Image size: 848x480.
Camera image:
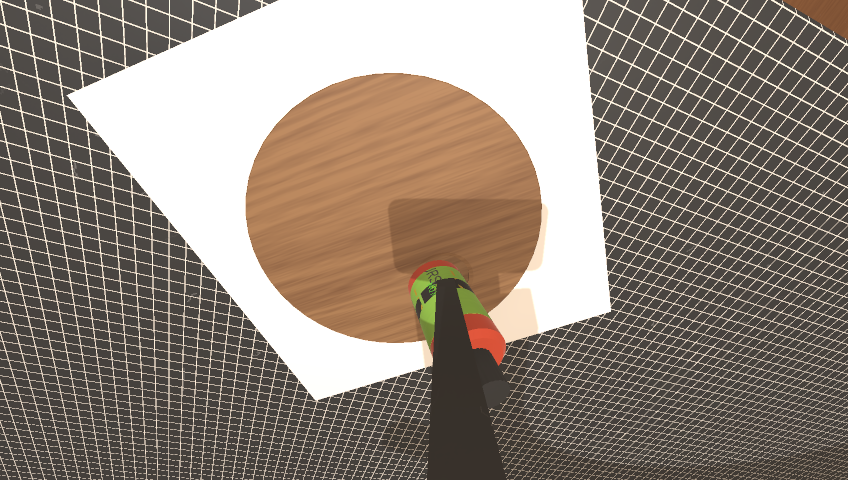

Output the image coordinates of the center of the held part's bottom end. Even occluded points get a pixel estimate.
x=433, y=281

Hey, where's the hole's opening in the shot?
x=443, y=278

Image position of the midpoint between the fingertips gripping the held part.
x=447, y=313

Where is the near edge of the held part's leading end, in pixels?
x=430, y=262

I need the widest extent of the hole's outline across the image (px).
52

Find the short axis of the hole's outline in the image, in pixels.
43

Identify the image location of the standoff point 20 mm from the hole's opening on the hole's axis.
x=449, y=305

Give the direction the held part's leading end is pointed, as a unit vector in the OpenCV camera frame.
[-0.26, -0.44, 0.86]

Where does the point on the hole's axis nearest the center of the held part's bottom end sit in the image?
x=446, y=292

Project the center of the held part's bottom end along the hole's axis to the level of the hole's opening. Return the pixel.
x=431, y=267

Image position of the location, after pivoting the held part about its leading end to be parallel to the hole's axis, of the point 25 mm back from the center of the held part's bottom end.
x=439, y=320

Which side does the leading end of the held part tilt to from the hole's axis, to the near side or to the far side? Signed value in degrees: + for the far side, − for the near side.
-2.1

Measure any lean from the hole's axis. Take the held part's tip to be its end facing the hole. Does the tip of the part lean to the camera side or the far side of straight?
It leans to the camera side, by 2.1°.

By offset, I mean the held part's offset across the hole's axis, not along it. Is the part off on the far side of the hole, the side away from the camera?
No

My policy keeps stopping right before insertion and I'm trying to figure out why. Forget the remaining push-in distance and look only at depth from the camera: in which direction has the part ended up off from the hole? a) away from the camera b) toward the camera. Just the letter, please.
b

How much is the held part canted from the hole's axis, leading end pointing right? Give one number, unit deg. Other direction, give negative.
-11.1

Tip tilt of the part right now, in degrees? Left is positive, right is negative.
+11.1°

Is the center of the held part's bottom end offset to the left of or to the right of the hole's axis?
Left

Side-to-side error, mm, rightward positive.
-5 mm
